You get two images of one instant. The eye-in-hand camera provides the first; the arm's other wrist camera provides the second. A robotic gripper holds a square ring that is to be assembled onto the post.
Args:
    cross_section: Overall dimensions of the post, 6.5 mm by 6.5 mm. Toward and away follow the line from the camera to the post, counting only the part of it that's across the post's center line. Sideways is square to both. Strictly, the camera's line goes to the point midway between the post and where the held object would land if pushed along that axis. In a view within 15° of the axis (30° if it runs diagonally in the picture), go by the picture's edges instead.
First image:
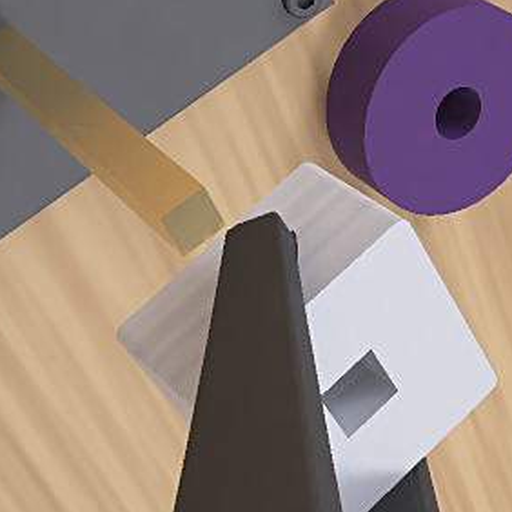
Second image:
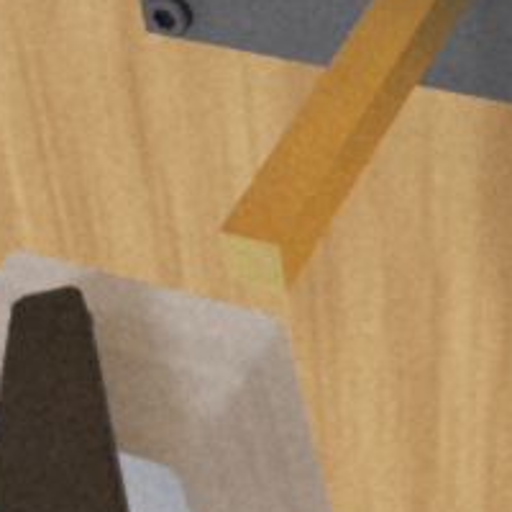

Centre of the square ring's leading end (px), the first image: (269, 324)
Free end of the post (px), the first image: (193, 222)
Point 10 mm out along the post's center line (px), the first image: (233, 257)
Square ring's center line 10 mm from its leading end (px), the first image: (320, 363)
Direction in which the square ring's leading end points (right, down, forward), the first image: [-0.60, -0.40, 0.69]
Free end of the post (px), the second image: (252, 263)
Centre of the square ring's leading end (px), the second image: (176, 391)
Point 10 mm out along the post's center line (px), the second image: (206, 335)
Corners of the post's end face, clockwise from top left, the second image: (218, 231), (278, 246), (286, 294), (227, 279)
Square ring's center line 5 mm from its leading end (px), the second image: (147, 430)
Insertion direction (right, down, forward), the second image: [0.44, -0.71, 0.54]
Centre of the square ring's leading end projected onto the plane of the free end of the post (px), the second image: (269, 244)
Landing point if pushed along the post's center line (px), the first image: (189, 251)
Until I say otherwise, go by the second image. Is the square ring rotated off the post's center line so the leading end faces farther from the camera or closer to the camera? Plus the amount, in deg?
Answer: 2° closer
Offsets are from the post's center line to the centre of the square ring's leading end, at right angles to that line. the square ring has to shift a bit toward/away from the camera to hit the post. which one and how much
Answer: away, 4 mm
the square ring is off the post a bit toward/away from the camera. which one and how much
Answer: toward, 4 mm
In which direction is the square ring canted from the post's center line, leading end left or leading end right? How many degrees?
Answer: 3° right
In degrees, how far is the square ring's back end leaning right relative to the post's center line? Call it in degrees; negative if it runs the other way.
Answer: -3
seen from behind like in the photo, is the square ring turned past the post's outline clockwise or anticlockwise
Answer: anticlockwise
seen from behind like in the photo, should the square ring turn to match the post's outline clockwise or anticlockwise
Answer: clockwise
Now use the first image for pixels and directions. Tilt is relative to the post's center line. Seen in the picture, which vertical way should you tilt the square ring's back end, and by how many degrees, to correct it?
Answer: Down, 3°
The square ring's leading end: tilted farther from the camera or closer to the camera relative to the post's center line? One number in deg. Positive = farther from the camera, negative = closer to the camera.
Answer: -1
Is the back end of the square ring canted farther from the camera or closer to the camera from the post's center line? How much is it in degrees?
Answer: 1° farther
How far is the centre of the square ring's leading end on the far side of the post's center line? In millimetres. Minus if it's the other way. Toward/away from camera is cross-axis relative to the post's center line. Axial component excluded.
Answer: 2
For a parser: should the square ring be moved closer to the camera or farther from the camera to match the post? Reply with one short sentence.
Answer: It should be moved closer to the camera.
